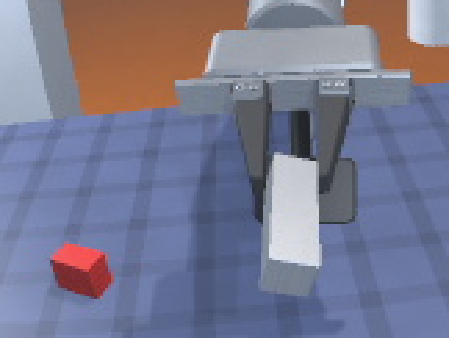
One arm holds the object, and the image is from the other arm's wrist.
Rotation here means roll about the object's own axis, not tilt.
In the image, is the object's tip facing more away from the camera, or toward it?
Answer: Toward
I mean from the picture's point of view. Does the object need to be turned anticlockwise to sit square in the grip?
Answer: Yes
